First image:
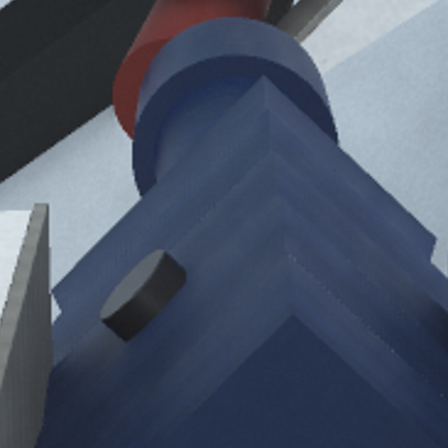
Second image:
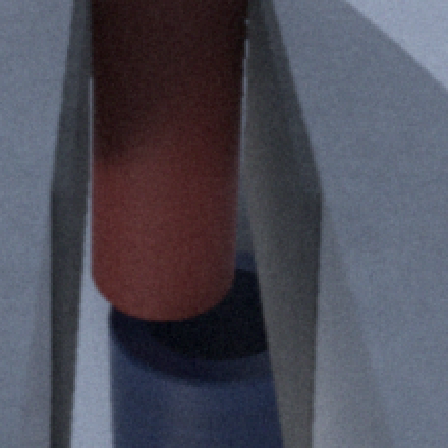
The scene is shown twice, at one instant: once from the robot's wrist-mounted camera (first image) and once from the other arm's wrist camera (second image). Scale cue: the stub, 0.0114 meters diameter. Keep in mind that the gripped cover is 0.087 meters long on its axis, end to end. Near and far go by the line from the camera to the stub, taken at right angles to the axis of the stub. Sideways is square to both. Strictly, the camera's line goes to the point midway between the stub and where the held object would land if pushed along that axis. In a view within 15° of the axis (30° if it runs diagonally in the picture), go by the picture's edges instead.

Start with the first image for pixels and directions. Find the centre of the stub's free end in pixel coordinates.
(174, 98)
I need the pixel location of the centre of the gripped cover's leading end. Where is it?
(232, 109)
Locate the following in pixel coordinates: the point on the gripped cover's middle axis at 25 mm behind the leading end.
(238, 187)
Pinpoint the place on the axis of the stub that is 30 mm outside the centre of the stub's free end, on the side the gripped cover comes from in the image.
(122, 217)
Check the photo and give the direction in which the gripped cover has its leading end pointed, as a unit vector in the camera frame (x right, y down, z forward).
[-0.02, -0.22, 0.98]
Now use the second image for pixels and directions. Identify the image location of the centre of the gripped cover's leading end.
(218, 311)
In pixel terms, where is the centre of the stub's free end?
(162, 267)
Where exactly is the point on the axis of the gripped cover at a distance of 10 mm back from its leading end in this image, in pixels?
(219, 417)
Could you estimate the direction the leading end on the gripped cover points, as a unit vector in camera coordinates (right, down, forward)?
[-0.01, -0.94, -0.34]
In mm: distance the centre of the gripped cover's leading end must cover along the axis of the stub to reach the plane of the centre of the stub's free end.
1.3 mm
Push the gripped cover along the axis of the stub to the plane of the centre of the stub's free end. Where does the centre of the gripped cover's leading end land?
(218, 299)
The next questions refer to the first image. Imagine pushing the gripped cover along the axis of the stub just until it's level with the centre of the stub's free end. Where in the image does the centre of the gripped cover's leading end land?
(233, 105)
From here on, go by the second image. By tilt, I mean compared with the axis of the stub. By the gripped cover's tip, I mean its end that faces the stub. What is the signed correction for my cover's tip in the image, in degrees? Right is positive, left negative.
3°
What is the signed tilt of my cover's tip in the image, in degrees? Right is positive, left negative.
-3°
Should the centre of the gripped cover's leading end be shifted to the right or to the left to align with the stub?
left
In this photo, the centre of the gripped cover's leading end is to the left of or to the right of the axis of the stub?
right
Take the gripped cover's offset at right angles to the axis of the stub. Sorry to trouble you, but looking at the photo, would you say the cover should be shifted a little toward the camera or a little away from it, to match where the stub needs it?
away
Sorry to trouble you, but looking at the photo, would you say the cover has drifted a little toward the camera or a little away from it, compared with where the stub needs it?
toward
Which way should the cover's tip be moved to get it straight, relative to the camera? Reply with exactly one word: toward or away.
toward
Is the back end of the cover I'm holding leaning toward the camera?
Yes.
